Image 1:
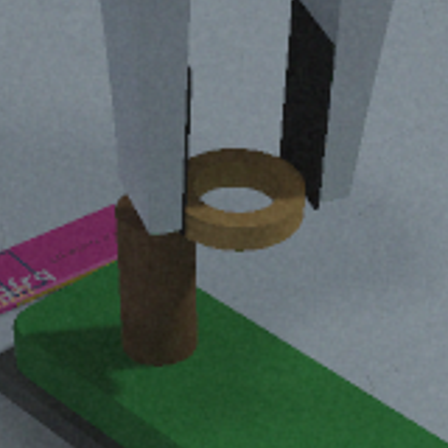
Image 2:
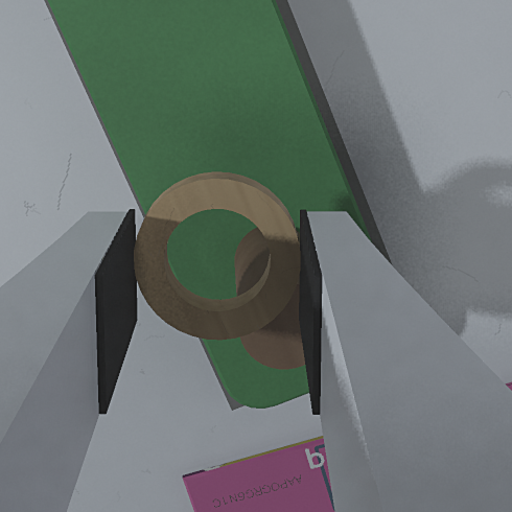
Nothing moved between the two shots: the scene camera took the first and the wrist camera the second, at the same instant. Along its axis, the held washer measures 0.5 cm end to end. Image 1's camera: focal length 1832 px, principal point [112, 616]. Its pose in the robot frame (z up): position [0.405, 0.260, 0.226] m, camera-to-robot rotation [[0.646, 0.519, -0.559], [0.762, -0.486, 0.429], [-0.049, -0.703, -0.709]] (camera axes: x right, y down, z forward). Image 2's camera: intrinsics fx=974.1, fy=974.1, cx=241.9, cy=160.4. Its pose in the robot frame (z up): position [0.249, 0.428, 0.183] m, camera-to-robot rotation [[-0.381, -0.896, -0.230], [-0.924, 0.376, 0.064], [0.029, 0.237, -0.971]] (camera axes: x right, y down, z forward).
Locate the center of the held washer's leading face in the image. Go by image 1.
[235, 211]
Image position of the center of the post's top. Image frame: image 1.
[154, 207]
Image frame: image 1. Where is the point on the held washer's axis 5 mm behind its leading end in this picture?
[237, 187]
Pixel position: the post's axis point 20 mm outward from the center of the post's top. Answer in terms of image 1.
[151, 106]
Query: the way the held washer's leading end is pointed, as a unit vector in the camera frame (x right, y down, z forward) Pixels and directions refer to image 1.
[0.00, 0.68, 0.74]
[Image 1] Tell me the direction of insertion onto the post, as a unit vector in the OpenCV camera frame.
[0.05, 0.70, 0.71]
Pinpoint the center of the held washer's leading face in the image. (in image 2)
[218, 250]
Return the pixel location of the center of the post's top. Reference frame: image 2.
[285, 326]
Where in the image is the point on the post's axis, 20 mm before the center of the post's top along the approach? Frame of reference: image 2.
[295, 387]
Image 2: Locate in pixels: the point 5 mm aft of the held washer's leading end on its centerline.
[217, 260]
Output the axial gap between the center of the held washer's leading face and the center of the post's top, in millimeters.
5.0 mm
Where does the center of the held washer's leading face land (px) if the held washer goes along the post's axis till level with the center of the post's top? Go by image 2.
[218, 239]
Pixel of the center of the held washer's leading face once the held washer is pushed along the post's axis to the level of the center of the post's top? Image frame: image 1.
[236, 236]
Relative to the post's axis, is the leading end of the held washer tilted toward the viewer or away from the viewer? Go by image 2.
away
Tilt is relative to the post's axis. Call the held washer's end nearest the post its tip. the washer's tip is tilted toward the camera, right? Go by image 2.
no
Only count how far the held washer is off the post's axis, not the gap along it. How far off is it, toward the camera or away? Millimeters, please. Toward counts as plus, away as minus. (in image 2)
+15.0 mm
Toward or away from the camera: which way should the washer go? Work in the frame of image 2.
Away from the camera
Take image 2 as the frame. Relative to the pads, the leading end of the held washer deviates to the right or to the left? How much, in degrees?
0 degrees
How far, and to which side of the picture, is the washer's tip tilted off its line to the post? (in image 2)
2° to the right
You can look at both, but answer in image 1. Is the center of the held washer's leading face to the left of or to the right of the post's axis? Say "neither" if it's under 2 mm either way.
right
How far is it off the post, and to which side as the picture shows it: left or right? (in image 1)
14.1 mm to the right
